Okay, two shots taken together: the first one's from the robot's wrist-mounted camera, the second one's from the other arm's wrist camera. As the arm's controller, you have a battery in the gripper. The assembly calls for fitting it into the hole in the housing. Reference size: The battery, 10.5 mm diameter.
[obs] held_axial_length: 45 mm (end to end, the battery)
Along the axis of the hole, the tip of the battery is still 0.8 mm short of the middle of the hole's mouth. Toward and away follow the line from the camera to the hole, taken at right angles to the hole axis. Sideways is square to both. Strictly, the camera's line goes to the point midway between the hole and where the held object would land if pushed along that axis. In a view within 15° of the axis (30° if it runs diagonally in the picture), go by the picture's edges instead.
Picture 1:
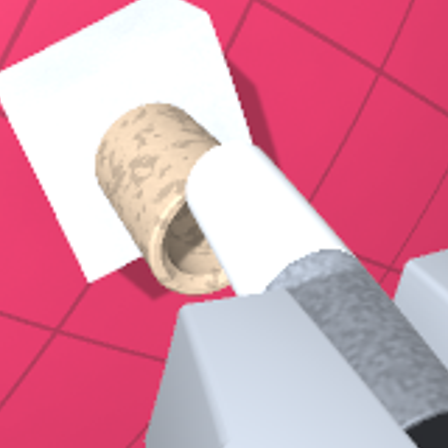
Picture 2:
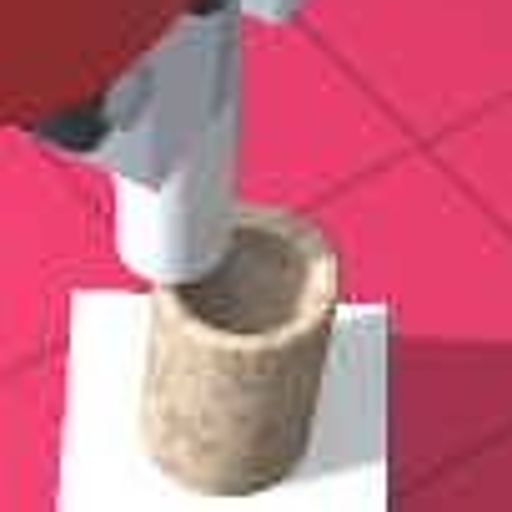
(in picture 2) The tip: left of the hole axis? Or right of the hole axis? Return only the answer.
left
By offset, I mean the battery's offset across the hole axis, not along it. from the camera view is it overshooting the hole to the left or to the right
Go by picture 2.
to the left
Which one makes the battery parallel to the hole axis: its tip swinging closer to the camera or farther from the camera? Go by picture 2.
closer
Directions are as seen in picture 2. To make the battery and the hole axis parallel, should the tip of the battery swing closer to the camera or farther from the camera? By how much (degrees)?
closer, 7 deg
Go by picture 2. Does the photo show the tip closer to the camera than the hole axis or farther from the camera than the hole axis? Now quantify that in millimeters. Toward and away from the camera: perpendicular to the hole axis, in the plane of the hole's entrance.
farther, 2.7 mm
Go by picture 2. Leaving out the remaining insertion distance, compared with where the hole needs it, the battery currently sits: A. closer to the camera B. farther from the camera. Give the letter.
B
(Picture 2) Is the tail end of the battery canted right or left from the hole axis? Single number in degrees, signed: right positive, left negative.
-3
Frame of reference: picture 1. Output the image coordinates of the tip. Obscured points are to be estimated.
(228, 183)
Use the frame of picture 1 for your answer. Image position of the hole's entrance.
(216, 237)
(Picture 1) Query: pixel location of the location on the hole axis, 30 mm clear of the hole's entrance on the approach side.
(348, 400)
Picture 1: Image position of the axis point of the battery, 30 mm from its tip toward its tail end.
(338, 344)
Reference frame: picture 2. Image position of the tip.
(173, 235)
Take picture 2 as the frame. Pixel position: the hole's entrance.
(247, 272)
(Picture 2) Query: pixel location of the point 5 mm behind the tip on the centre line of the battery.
(173, 205)
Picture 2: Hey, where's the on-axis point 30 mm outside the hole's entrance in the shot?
(283, 36)
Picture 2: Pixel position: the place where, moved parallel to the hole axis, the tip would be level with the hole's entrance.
(173, 241)
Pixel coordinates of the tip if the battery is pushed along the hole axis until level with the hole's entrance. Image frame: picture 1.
(225, 180)
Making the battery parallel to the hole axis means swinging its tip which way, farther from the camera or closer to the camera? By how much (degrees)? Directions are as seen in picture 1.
closer, 6 deg
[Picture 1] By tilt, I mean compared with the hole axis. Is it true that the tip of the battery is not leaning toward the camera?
Yes
